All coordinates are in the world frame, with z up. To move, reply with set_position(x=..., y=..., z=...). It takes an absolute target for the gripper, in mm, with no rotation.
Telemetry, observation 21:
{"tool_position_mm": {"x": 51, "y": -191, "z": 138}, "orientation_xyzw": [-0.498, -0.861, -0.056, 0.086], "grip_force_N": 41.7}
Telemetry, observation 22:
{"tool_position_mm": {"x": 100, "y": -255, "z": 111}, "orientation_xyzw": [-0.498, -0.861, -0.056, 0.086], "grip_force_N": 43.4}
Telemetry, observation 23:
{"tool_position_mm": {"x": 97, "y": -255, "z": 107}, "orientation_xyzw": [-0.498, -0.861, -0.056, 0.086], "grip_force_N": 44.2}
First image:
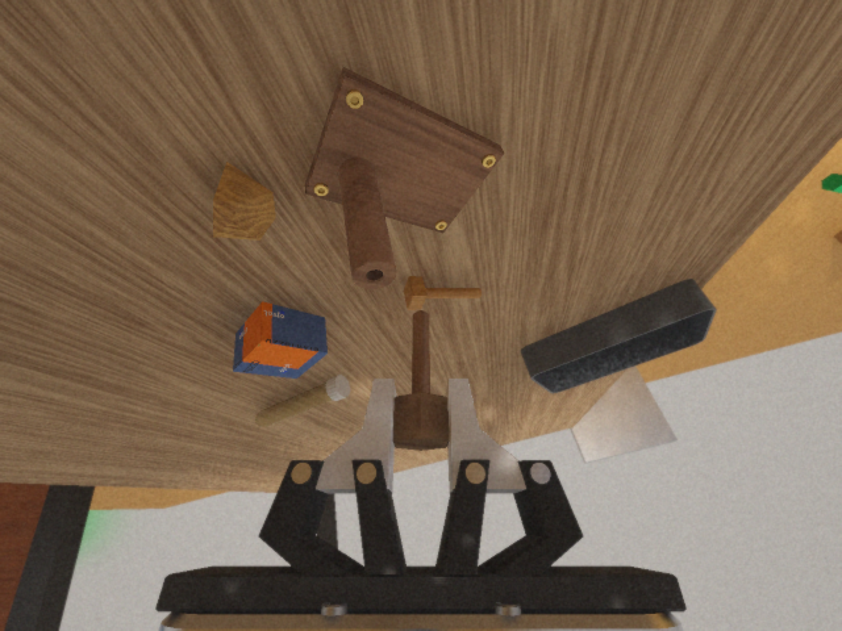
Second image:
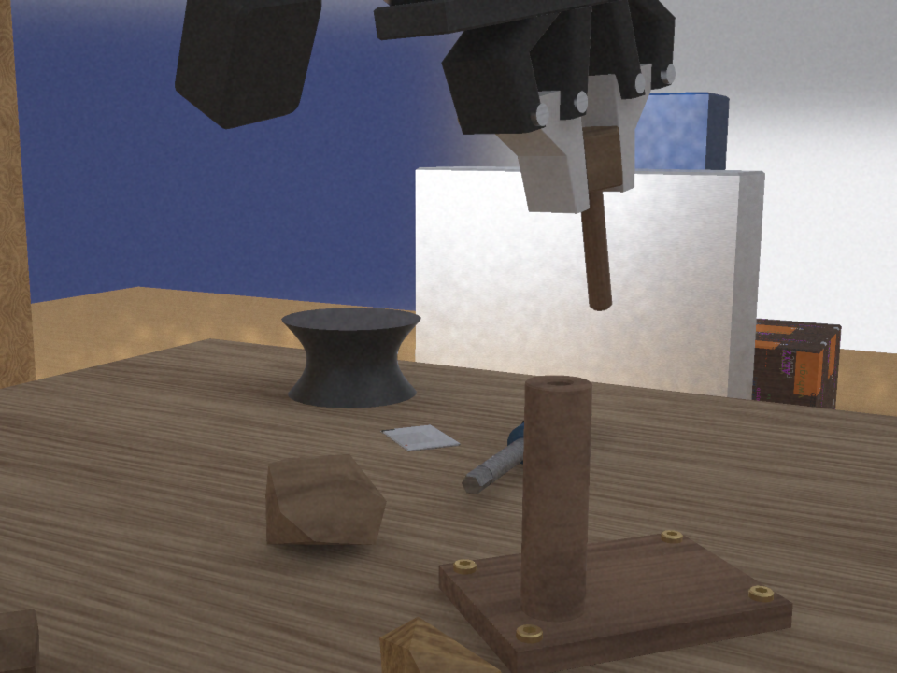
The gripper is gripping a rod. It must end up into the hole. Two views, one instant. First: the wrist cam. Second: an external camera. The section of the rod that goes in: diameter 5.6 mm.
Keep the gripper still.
set_position(x=97, y=-255, z=107)
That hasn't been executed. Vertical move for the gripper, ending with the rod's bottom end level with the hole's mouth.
set_position(x=97, y=-255, z=91)
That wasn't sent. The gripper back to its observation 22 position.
set_position(x=100, y=-255, z=111)
